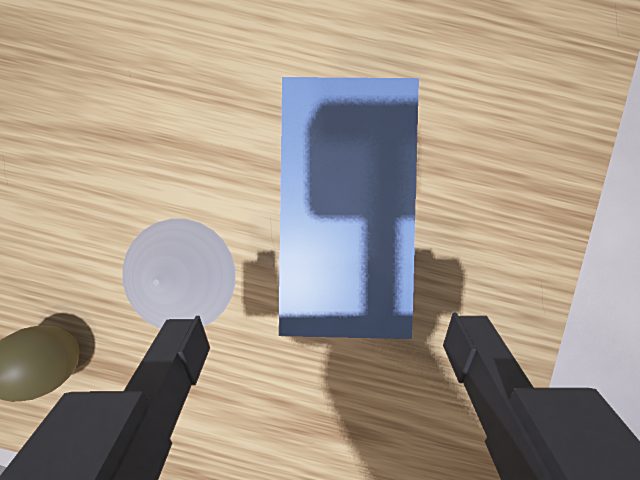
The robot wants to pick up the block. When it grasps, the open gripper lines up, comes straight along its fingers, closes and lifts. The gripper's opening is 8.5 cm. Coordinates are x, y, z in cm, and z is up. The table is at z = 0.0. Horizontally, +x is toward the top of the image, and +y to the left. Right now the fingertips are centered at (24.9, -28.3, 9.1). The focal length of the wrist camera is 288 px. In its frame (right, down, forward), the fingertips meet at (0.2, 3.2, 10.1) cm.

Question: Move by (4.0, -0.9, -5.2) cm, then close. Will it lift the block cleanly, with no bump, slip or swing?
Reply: Yes
